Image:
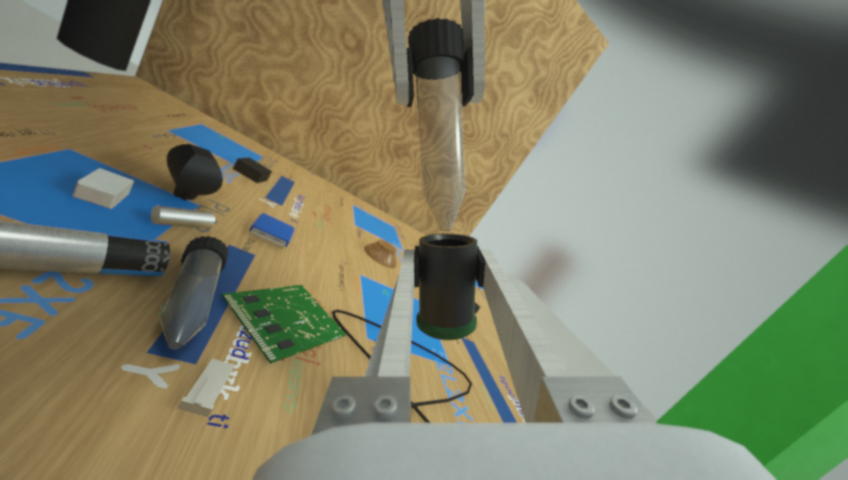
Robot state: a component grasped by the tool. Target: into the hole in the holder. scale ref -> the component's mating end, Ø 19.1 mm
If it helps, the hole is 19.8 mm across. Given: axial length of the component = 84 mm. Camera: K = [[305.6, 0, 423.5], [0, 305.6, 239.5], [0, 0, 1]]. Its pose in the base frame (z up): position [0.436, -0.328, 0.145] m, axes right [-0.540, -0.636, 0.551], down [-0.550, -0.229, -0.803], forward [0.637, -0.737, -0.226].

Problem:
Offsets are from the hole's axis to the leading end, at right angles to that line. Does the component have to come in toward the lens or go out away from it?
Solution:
out

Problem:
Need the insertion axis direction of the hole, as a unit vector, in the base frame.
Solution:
[-0.38, -0.40, -0.83]

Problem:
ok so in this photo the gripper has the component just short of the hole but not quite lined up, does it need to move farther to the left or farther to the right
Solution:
farther to the right

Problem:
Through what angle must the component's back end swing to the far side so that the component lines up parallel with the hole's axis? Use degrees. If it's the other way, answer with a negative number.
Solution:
-8.8

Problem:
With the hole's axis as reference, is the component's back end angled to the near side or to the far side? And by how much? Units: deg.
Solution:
Far side, 8.8°

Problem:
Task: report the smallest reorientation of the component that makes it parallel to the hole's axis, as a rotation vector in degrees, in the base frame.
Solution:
[-2, -8, 5]

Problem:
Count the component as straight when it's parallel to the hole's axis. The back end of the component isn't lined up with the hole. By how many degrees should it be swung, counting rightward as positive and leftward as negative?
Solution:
+4.1°

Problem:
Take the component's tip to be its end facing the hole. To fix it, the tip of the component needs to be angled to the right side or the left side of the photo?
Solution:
It needs to be angled to the left side.

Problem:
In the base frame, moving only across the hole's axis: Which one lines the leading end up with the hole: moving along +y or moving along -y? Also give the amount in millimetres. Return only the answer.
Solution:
-y, 4.0 mm
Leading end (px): (445, 230)
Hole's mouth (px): (447, 239)
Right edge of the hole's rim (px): (469, 240)
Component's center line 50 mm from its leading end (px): (439, 117)
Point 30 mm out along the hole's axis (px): (449, 175)
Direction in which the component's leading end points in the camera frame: [0.06, 0.99, 0.09]
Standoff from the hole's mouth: 5.6 mm
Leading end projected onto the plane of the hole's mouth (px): (445, 242)
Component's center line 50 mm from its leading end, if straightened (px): (448, 112)
